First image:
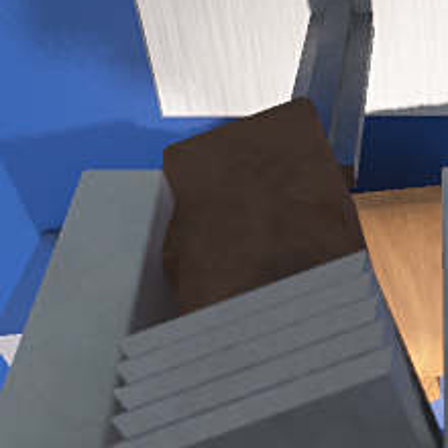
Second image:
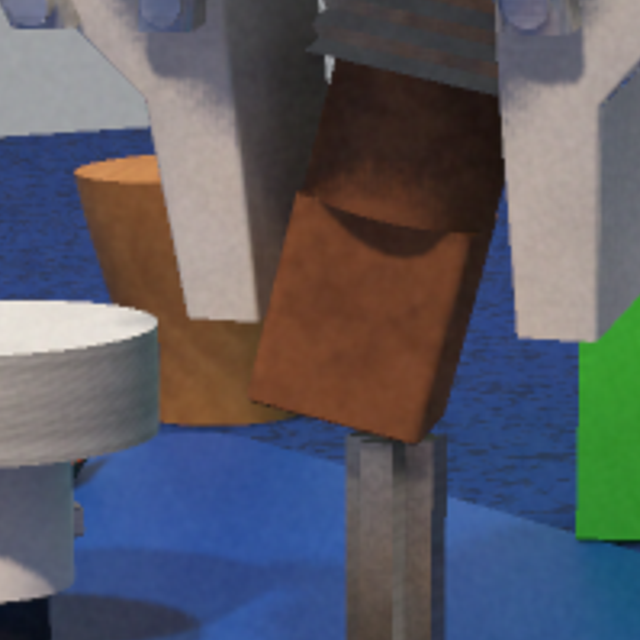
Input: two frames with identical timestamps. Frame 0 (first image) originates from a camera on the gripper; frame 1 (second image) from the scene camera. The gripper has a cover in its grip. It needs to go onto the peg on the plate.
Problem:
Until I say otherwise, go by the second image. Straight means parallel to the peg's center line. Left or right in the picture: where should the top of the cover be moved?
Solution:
Left
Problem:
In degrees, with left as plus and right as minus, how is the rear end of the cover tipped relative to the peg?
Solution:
-14°
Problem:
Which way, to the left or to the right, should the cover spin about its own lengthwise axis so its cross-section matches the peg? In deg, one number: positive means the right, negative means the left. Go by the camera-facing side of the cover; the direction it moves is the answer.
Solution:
-15
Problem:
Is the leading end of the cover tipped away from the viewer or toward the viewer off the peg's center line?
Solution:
Away
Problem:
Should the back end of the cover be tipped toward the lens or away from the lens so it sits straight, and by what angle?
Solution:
Away from the lens, 2°
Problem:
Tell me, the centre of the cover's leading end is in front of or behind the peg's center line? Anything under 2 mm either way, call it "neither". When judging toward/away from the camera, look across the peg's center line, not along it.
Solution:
Behind
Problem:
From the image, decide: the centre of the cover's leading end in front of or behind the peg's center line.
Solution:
Behind
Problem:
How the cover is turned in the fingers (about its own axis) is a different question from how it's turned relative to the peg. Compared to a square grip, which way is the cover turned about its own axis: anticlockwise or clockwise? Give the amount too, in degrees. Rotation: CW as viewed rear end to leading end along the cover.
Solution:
Anticlockwise, 15 deg
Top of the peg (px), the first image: (315, 176)
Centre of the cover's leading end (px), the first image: (263, 181)
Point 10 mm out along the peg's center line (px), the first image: (306, 228)
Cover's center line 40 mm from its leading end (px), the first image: (300, 425)
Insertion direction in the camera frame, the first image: [0.03, -0.66, 0.75]
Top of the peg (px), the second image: (395, 434)
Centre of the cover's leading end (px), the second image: (346, 407)
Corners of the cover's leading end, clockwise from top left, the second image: (242, 400), (278, 370), (446, 414), (418, 447)
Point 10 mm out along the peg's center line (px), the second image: (396, 339)
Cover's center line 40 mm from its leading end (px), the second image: (443, 28)
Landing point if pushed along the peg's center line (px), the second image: (346, 429)
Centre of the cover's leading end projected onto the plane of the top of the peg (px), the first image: (266, 170)
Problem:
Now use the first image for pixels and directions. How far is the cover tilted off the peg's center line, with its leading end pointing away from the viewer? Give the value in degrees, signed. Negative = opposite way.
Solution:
7
